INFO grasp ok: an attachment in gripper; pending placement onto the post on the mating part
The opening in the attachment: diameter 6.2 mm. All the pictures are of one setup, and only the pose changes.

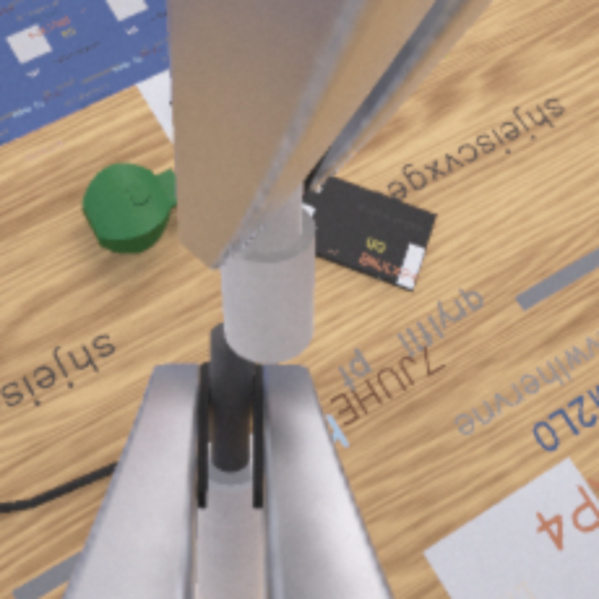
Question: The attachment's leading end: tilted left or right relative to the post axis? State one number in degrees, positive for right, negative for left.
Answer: 2
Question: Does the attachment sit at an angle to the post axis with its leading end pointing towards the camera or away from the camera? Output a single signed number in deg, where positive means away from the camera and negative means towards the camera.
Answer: 4
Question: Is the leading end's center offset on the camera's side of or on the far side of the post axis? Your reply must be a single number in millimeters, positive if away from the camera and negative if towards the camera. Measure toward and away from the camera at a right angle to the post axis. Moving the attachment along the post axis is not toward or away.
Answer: -0.7
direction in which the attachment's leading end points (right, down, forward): [0.02, 0.74, 0.67]

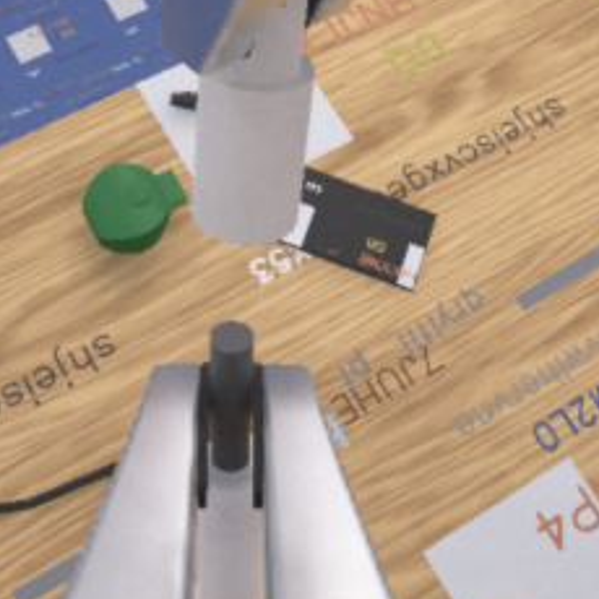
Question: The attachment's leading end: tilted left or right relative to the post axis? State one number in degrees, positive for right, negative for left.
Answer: -3
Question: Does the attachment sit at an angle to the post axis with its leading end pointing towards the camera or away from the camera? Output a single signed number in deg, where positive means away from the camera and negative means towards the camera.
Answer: -5
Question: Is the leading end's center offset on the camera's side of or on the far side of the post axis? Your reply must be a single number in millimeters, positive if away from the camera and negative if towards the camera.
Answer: -8.2
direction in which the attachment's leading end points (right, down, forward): [-0.08, 0.83, 0.56]

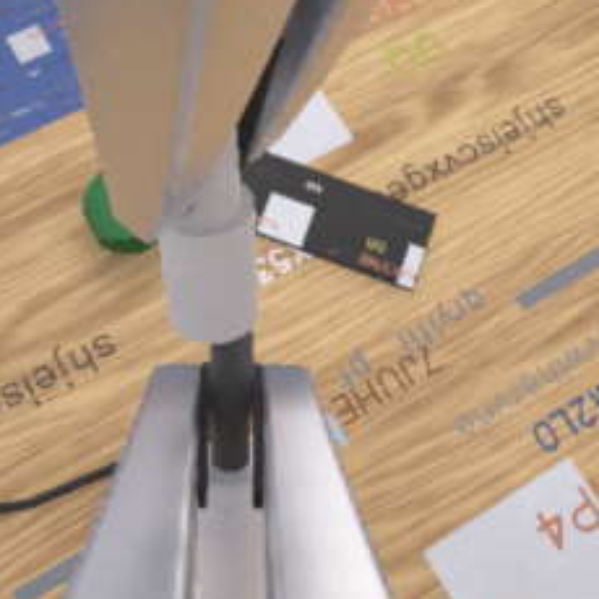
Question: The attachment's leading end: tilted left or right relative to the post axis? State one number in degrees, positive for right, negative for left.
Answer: 3
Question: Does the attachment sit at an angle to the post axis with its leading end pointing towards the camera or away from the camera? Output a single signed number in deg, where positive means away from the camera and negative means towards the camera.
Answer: 2
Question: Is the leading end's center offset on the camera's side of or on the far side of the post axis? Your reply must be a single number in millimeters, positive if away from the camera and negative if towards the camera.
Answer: -0.6
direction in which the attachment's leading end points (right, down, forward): [0.04, 0.76, 0.65]

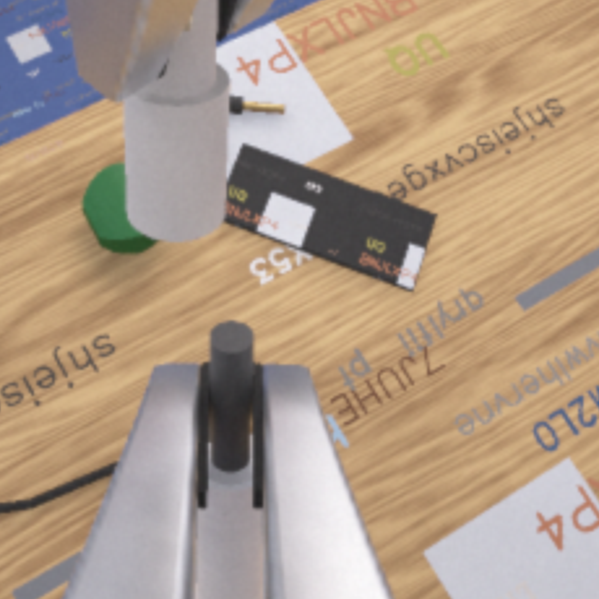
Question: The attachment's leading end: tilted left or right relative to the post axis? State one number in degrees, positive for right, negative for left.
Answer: -2
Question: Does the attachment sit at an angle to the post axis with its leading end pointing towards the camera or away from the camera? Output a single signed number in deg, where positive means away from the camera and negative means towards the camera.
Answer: -2
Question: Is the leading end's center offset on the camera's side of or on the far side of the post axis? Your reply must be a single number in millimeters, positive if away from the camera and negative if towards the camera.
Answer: -0.5
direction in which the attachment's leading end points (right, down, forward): [-0.05, 0.80, 0.60]

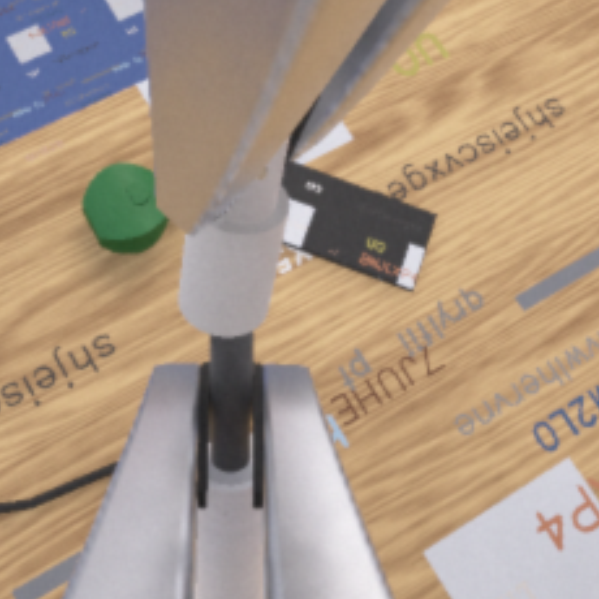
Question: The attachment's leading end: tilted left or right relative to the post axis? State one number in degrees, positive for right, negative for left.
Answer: -6
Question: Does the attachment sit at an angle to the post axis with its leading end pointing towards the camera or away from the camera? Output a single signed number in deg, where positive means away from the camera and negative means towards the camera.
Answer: 5
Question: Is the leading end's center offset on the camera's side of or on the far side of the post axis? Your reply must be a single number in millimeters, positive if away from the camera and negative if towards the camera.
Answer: -0.6
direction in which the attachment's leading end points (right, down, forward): [-0.13, 0.72, 0.69]

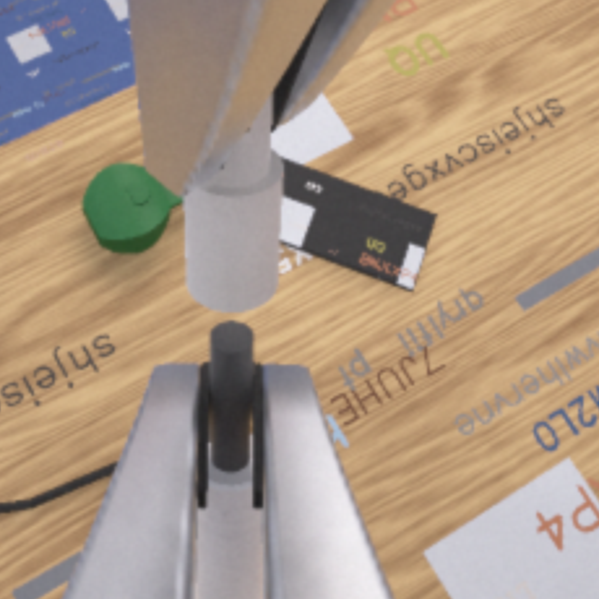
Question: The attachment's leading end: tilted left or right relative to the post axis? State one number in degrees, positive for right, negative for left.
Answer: 0
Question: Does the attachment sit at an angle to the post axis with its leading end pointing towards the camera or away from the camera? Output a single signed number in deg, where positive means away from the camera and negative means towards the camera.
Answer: 0
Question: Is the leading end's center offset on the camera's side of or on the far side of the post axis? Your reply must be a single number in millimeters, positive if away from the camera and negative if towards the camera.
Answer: 0.0
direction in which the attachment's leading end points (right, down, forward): [-0.02, 0.78, 0.63]

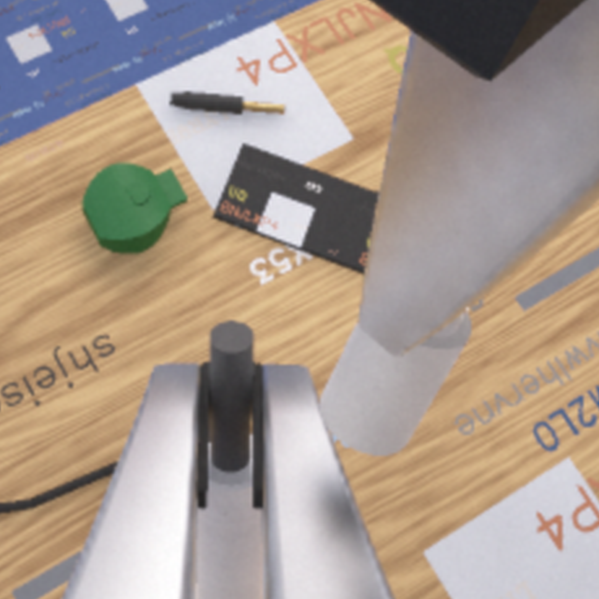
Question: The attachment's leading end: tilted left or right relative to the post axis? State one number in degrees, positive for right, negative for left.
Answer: -15
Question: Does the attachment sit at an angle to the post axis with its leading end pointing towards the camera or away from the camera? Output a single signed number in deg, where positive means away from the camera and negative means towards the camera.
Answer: -3
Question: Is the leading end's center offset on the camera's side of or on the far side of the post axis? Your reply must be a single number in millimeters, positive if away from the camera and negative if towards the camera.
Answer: -13.3
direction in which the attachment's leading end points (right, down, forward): [-0.29, 0.76, 0.58]

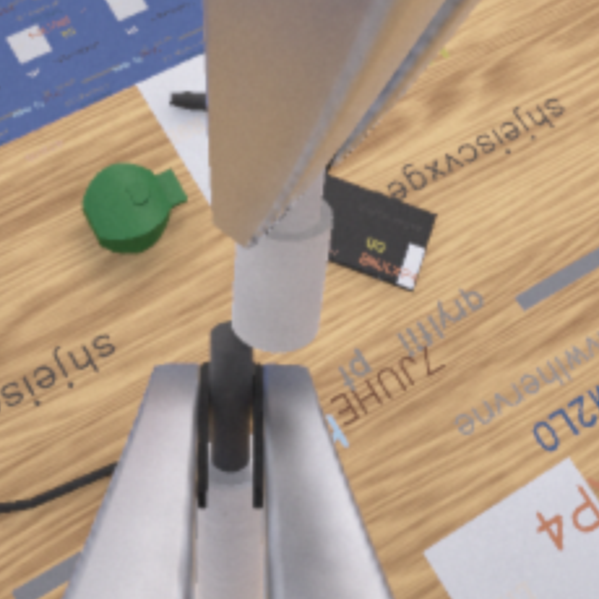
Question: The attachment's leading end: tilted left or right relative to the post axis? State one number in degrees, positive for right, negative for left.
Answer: -2
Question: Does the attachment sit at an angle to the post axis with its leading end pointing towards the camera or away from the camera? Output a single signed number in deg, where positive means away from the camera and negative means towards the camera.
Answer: -3
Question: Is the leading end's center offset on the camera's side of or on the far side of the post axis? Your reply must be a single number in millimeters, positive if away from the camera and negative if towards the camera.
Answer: 1.2
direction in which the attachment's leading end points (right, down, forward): [-0.06, 0.81, 0.59]
